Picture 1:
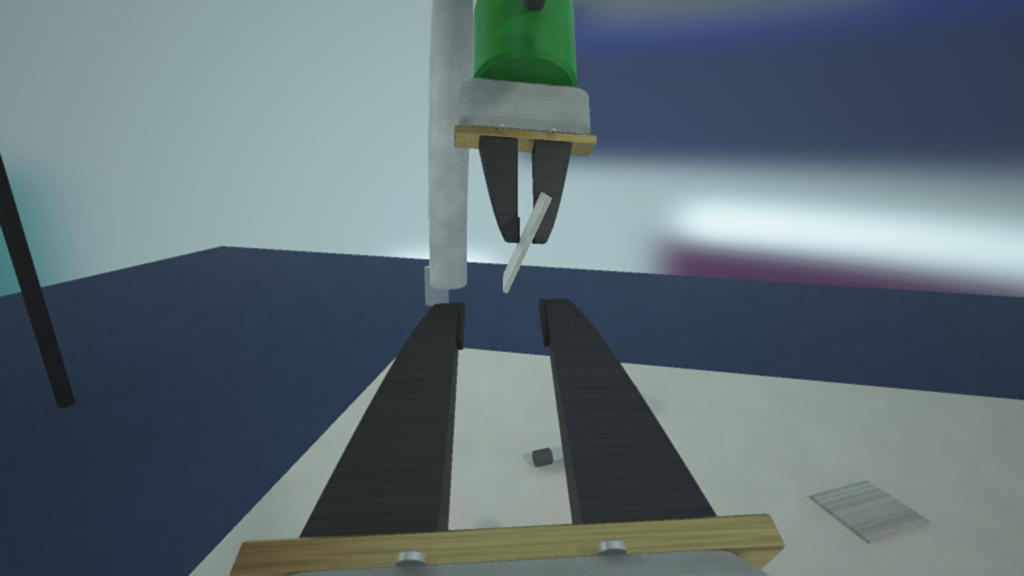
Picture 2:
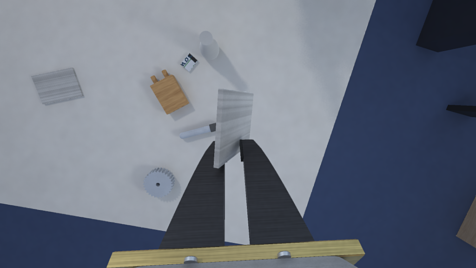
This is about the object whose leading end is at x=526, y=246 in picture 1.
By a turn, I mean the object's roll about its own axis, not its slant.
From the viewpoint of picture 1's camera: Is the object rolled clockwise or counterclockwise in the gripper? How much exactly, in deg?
21° clockwise
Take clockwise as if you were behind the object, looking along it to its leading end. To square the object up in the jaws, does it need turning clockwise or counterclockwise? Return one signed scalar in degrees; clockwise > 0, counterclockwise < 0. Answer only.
21
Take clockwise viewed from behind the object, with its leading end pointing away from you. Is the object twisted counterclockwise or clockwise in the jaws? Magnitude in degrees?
21° counterclockwise
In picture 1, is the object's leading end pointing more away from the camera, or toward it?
Toward
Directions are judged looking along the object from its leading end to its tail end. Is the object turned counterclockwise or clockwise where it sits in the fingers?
Clockwise
